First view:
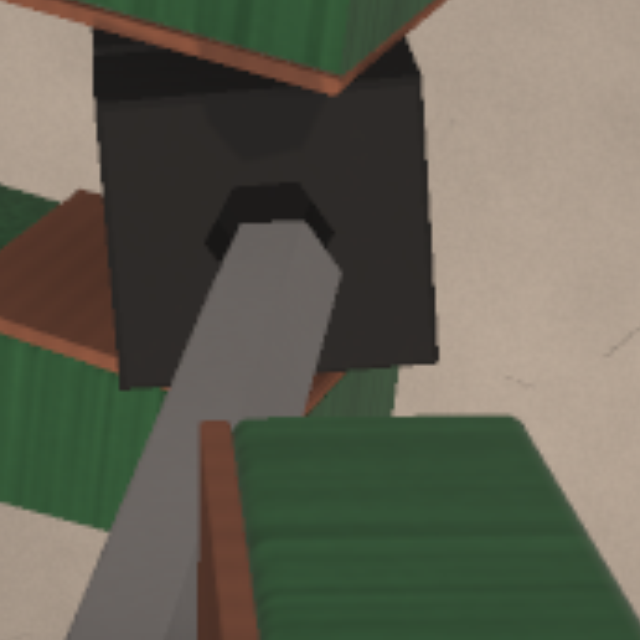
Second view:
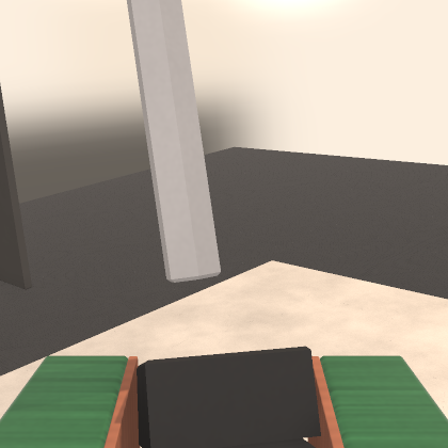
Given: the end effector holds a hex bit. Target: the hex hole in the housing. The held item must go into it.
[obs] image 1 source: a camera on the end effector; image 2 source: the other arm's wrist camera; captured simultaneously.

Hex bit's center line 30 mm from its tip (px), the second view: (157,24)
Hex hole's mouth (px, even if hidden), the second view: (214,357)
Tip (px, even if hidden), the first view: (278,273)
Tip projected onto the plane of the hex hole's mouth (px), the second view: (200,358)
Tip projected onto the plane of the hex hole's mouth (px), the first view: (266,211)
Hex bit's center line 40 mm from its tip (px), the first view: (166,599)
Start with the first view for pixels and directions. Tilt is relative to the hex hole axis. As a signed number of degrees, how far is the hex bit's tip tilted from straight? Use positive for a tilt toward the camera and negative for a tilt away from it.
-6°
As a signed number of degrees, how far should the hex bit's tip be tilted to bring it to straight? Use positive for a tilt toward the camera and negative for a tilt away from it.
+6°
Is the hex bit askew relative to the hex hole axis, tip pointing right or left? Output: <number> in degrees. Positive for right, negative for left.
10
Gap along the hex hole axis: 9.1 mm
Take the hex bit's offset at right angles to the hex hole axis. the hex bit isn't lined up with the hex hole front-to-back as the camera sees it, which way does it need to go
back, away from the camera
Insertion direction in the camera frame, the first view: [-0.02, -0.23, 0.97]
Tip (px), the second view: (193,278)
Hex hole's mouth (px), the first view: (269,237)
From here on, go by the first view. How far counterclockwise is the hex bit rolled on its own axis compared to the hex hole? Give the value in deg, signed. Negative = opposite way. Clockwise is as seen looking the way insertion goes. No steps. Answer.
2
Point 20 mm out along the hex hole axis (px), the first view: (299,389)
